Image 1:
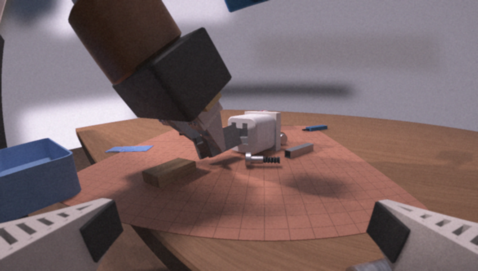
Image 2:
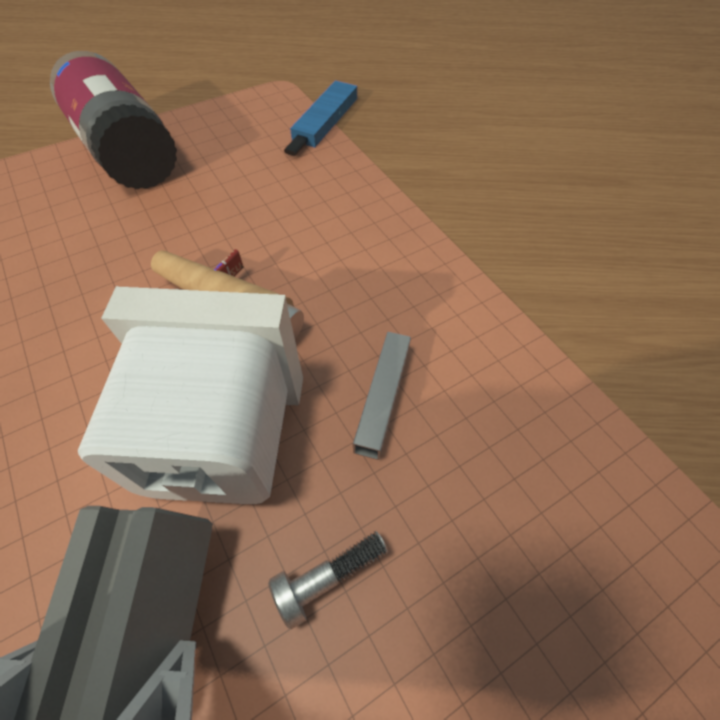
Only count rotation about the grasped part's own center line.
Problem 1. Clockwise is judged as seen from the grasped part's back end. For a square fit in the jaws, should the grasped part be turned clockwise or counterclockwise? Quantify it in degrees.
17 degrees clockwise
